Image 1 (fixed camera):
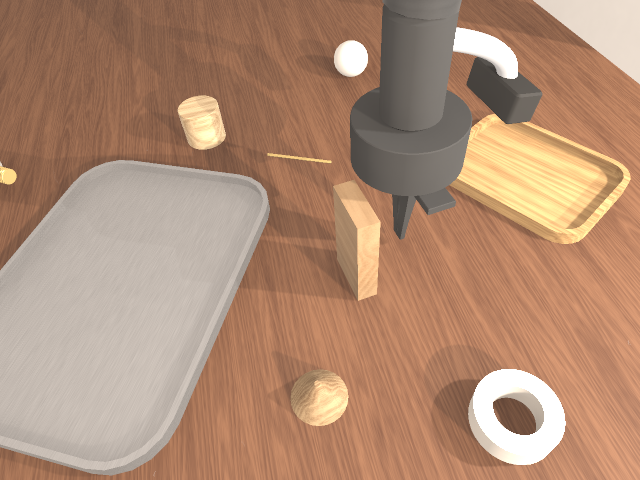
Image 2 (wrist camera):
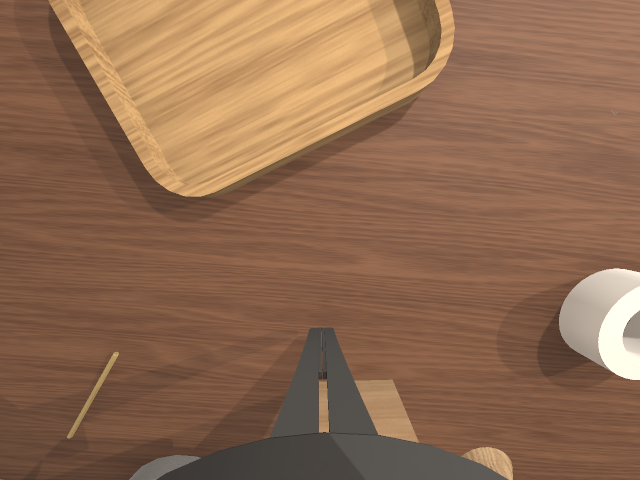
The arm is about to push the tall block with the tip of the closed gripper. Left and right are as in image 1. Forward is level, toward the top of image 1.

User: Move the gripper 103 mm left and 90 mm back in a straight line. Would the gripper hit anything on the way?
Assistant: Yes
